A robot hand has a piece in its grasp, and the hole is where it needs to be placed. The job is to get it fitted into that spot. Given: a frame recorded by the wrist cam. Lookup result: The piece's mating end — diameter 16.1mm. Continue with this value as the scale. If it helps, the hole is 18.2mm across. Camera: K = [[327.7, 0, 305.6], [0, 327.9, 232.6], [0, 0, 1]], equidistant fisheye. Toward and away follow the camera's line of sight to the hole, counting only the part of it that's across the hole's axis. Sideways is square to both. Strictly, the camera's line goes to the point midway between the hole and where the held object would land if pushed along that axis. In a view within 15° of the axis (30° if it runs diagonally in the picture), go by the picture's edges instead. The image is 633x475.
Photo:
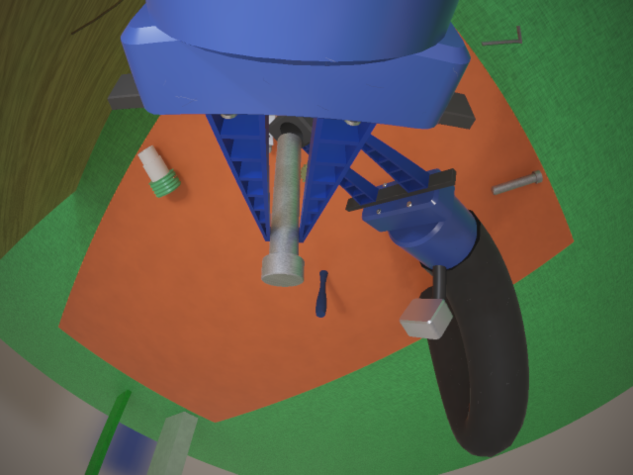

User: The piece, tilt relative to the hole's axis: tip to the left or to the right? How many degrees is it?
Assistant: 27 deg left
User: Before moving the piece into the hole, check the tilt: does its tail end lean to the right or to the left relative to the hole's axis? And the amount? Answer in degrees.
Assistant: 27 deg right
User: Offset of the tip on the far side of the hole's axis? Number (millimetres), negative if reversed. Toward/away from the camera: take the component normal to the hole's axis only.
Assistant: 2.4
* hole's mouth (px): (291, 133)
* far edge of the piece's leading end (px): (285, 144)
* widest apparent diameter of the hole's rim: 27 px
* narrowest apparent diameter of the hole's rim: 17 px
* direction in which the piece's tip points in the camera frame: [0.01, -0.89, 0.45]
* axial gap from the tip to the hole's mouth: 3.0 mm
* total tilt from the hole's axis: 29 deg
